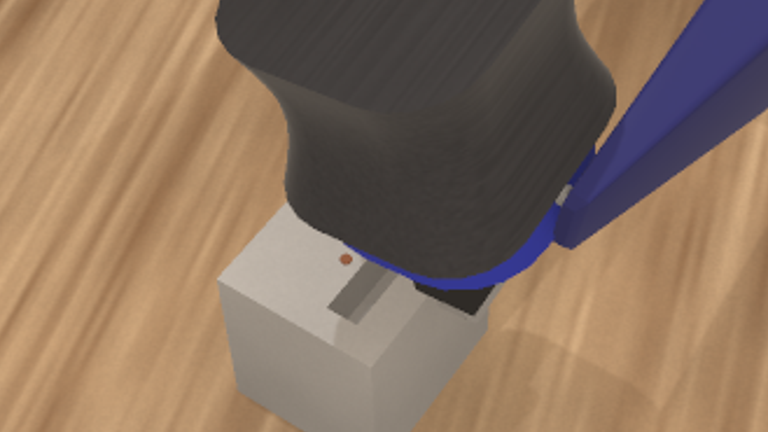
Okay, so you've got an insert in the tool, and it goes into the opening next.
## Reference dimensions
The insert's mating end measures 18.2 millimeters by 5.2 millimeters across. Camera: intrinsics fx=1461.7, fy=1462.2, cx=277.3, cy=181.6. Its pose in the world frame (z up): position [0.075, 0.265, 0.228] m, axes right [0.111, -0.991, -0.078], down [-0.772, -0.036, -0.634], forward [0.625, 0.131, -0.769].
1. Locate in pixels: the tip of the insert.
[488, 287]

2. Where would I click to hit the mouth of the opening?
[375, 275]

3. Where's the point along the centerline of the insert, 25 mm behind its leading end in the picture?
[463, 193]

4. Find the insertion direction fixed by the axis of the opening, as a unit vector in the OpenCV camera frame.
[0.08, 0.63, 0.77]

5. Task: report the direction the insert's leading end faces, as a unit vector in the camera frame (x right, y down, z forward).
[0.26, 0.60, 0.75]

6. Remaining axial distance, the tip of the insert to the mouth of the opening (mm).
1.1 mm

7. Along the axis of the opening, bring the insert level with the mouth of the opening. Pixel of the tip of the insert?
[488, 292]

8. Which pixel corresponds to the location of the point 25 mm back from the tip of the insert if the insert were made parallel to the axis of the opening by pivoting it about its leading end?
[494, 188]

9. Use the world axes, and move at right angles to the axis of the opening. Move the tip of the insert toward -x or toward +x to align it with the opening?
+x

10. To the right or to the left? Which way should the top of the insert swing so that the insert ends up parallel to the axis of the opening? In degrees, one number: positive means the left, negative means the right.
-10

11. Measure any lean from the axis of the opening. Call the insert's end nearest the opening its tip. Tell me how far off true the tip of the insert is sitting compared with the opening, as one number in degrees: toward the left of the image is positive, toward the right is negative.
-10°

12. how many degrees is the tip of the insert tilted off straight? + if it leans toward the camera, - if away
-2°

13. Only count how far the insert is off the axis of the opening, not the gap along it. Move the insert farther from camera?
Yes

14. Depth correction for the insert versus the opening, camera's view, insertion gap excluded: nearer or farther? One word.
farther

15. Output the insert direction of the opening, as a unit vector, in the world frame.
[0.00, 0.00, -1.00]

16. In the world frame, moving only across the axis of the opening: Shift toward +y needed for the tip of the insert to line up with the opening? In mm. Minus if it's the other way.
18.2

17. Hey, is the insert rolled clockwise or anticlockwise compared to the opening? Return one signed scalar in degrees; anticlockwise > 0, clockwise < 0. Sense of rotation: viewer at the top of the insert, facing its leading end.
0

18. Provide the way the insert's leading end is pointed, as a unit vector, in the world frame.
[0.03, -0.18, -0.98]

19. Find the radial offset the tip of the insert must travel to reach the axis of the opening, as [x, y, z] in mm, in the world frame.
[2.2, 18.2, 0.0]

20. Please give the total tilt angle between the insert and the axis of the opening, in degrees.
10
